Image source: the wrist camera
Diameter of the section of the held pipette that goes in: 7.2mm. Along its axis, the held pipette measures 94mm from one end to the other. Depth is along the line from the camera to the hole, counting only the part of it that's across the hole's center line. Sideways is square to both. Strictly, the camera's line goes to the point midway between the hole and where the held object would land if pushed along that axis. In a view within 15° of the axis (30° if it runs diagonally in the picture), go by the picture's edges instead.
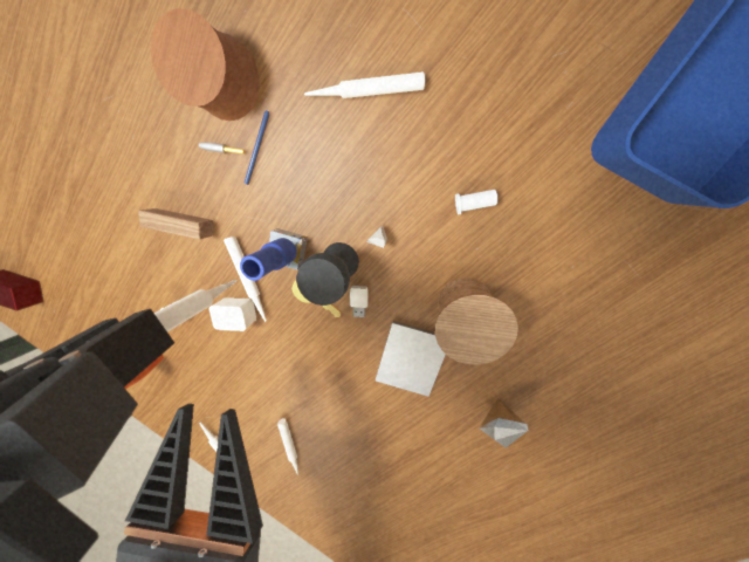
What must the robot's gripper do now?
It's lined up and straight, so slide it straight in.
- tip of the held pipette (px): (236, 280)
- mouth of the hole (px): (251, 268)
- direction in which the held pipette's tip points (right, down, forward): [0.14, -0.34, 0.93]
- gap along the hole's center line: 20.2 mm
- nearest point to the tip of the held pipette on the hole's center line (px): (234, 277)
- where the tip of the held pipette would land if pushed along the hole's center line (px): (252, 271)
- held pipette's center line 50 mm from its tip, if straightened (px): (178, 312)
